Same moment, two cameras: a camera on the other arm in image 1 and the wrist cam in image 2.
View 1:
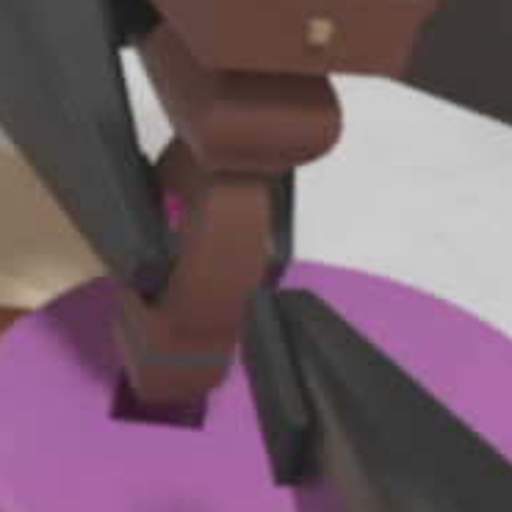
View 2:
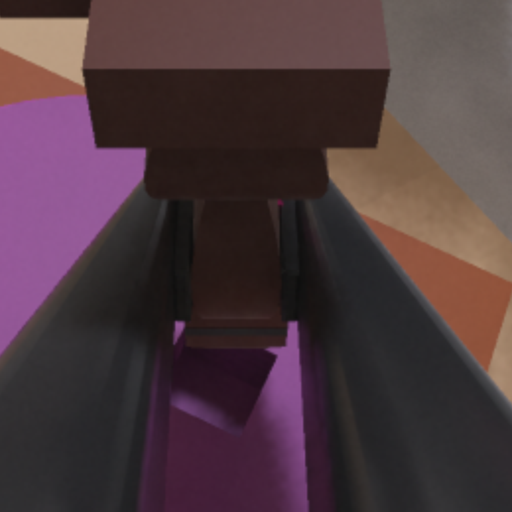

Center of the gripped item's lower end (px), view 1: (158, 386)
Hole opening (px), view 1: (160, 397)
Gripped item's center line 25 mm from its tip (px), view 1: (197, 242)
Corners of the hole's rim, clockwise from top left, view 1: (120, 365), (211, 375), (203, 431), (107, 419)
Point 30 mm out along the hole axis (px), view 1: (170, 226)
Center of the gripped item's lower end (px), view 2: (236, 324)
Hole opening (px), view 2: (214, 373)
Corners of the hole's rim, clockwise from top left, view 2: (191, 313), (278, 355), (239, 438), (148, 393)
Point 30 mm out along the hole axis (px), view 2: (249, 270)
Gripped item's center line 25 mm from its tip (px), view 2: (236, 222)
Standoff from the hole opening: 6.1 mm
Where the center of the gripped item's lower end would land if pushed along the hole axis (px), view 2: (229, 342)
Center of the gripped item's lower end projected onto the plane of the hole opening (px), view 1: (156, 418)
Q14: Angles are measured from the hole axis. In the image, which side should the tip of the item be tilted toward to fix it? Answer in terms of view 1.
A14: Right
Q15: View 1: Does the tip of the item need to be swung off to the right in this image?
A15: Yes.
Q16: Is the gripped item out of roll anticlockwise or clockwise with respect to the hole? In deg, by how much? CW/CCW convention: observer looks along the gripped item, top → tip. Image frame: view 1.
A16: Anticlockwise, 23.9°
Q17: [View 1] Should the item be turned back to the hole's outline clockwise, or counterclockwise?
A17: clockwise
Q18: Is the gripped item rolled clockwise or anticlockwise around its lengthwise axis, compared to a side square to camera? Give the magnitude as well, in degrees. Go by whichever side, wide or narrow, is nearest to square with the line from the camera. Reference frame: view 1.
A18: Anticlockwise, 26.0°
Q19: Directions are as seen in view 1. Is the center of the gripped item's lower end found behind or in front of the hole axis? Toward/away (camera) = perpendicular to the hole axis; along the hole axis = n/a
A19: In front
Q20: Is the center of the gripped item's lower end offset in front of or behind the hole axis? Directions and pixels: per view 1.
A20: In front
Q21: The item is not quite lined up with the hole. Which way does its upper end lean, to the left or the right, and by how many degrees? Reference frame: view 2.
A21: To the left, 9.6°
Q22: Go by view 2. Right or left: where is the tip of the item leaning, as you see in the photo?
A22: right
